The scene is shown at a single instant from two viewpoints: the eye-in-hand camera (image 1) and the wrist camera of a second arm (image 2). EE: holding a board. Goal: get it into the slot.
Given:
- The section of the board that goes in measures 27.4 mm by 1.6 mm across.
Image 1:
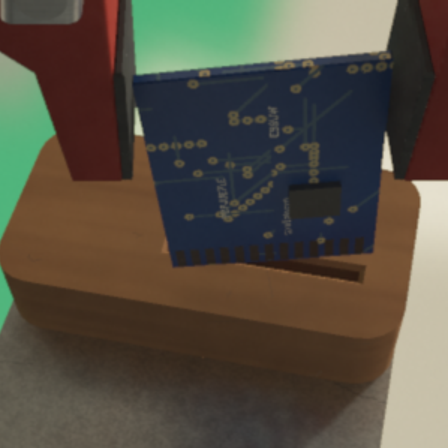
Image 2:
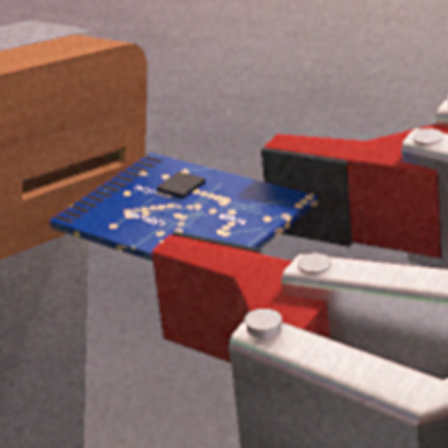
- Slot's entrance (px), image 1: [262, 258]
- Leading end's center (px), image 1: [271, 256]
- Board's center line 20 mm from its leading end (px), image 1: [265, 155]
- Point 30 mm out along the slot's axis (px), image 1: [266, 98]
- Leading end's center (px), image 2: [101, 189]
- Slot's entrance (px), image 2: [76, 172]
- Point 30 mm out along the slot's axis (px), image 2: [229, 207]
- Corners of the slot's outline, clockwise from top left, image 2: [25, 183], [123, 150], [123, 161], [25, 195]
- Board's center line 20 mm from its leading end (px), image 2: [198, 217]
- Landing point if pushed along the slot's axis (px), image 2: [82, 184]
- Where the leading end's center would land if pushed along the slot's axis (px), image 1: [270, 274]
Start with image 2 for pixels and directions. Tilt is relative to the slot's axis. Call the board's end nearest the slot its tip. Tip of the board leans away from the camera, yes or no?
Yes
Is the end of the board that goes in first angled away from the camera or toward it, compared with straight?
away
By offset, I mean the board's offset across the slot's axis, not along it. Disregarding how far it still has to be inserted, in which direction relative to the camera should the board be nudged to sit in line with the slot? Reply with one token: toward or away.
toward
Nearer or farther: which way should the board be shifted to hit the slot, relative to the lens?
Nearer
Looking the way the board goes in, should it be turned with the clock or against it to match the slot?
With it
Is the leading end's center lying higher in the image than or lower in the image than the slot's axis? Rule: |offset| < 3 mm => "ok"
ok
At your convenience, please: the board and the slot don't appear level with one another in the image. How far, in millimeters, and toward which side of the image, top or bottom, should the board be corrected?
Toward the top, 1.8 mm
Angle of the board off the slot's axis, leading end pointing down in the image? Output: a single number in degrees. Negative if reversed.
-2
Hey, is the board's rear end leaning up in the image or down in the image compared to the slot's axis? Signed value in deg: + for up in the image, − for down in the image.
-2
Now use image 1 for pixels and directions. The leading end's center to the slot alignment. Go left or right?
Left
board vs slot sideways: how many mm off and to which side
1.3 mm, right
